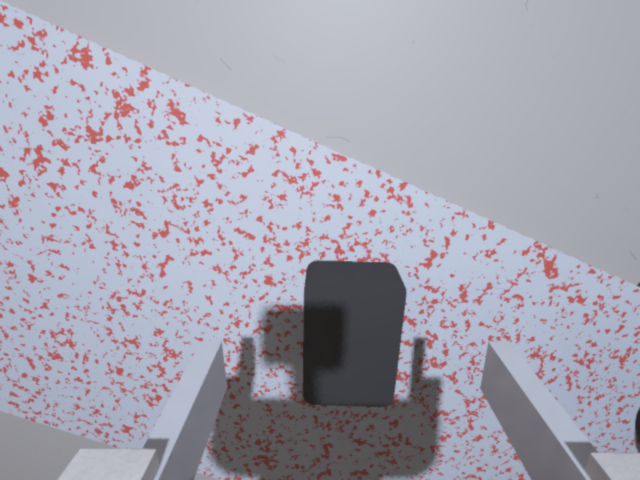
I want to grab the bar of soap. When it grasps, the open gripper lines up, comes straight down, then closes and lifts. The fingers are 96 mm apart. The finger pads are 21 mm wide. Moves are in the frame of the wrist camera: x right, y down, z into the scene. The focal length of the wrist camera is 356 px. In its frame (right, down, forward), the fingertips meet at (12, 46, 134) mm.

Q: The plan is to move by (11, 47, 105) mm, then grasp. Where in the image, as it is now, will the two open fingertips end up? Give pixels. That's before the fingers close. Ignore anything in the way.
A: (283, 377) and (427, 378)

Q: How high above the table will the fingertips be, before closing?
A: 11 mm

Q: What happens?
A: It's held firmly, and lifts cleanly.
